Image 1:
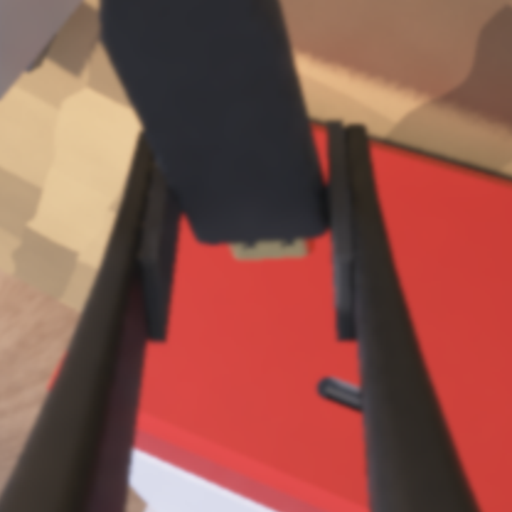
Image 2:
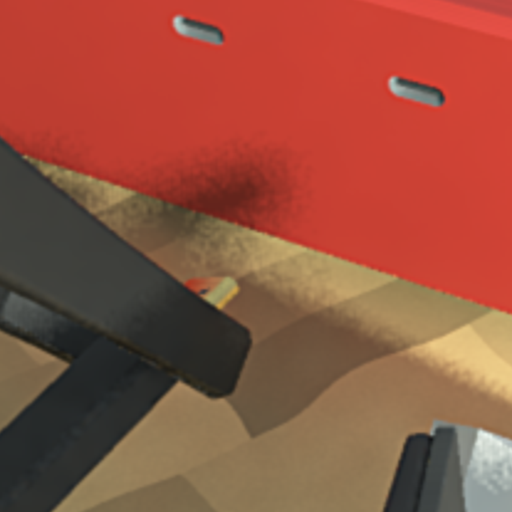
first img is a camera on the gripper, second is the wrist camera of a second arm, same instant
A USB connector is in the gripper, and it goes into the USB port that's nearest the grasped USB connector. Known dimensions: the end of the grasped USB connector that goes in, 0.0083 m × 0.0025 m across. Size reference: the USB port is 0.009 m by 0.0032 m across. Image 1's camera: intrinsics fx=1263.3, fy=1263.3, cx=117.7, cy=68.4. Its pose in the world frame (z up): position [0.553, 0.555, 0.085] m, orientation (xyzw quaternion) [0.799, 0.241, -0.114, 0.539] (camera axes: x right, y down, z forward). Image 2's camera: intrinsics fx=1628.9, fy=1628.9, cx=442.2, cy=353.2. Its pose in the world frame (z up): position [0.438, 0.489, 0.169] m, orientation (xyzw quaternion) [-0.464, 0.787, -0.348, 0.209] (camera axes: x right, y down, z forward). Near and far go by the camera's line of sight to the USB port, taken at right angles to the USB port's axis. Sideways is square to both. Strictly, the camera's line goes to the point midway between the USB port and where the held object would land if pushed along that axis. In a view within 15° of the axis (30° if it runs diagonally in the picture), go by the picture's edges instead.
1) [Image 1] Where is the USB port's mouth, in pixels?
(348, 396)
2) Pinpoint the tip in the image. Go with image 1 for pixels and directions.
(273, 247)
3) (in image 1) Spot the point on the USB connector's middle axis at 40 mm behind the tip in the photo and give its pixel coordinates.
(189, 19)
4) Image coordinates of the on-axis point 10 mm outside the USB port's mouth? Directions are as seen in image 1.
(339, 370)
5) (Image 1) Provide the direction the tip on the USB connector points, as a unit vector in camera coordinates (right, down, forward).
[0.25, 0.52, 0.81]
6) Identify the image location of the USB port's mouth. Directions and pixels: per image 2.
(417, 91)
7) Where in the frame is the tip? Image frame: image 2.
(213, 285)
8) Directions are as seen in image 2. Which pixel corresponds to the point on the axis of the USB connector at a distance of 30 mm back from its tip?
(57, 439)
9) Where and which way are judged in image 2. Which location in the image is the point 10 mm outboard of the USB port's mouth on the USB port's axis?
(383, 126)
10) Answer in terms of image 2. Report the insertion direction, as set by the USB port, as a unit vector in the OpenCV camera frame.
[0.46, -0.60, 0.66]
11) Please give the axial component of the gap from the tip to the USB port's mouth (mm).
52.7 mm
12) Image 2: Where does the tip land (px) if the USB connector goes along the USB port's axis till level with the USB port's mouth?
(417, 73)
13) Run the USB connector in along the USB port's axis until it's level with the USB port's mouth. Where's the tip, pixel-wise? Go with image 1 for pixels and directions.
(338, 416)
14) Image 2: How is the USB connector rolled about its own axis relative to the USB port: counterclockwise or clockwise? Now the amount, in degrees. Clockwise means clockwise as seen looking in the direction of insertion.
counterclockwise, 24°
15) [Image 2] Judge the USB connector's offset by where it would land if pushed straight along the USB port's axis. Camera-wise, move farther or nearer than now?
Farther
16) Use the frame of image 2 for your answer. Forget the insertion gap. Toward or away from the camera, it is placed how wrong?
Too much toward the camera
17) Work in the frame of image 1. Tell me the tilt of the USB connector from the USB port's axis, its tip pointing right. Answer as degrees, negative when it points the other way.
-1
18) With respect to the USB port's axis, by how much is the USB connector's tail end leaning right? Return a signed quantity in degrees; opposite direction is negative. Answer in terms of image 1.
1
